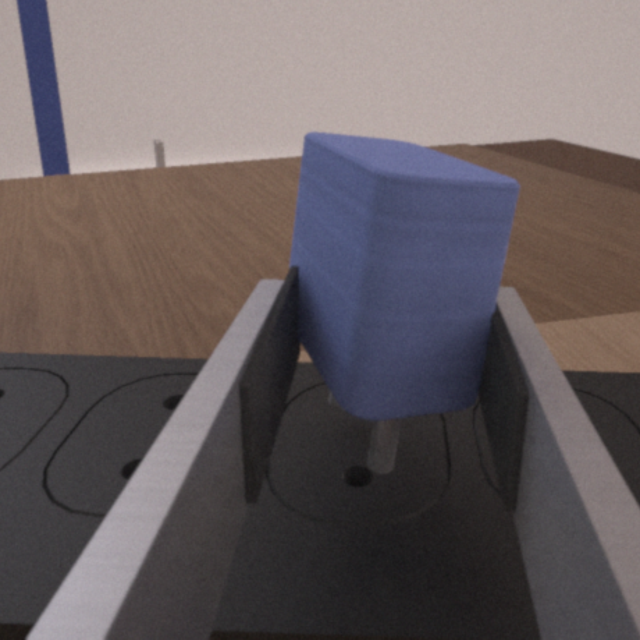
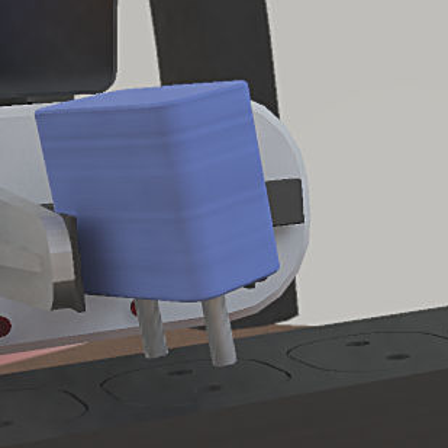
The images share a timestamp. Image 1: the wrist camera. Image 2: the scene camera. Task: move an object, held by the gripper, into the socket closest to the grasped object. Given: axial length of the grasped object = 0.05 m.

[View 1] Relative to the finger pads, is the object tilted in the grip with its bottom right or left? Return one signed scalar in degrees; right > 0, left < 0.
-7
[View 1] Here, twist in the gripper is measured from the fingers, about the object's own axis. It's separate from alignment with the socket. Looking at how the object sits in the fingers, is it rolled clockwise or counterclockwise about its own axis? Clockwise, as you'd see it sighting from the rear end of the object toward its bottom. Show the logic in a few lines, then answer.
Across its bottom, its midline runs from (347, 435) to (369, 432)
Square in the fingers, that would run from (346, 431) to (370, 435)
So it's rolled about 25° counterclockwise
=> counterclockwise
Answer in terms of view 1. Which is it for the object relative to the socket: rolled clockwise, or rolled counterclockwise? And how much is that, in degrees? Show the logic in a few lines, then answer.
Across its bottom, its midline runs from (347, 435) to (369, 432)
Matched to the socket, that would run from (346, 432) to (370, 435)
So it's rolled about 25° counterclockwise
=> 25° counterclockwise
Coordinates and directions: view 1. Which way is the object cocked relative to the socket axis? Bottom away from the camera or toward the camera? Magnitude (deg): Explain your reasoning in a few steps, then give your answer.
If it were straight, the object would be seen about 53° from end-on
It's seen about 57° from end-on
Its rear end leans 57 - 53 = 4° away from the camera, so its bottom points toward the camera
=> 4° toward
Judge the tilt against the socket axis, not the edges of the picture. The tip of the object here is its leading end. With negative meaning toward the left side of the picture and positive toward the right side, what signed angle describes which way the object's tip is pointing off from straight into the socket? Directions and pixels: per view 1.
-7°
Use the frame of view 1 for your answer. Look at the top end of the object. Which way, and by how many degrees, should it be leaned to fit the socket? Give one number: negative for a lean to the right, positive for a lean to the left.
+7°
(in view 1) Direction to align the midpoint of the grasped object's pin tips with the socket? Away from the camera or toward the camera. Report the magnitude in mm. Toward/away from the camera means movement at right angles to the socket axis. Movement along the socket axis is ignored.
2.7 mm away
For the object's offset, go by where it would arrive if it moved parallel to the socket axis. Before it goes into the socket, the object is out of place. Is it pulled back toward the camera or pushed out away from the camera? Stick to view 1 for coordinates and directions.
Pulled back
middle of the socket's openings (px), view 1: (360, 439)
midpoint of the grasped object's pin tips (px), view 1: (358, 433)
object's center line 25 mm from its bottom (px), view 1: (378, 302)
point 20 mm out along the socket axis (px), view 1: (362, 342)
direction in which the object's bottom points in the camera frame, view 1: [-0.15, 0.96, 0.24]
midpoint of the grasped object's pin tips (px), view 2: (190, 360)
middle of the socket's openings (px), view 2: (194, 380)
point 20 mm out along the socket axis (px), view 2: (184, 273)
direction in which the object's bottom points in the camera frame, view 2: [0.15, 0.96, 0.22]
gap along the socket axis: 3.3 mm
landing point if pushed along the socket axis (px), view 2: (192, 377)
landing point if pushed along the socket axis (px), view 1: (358, 449)
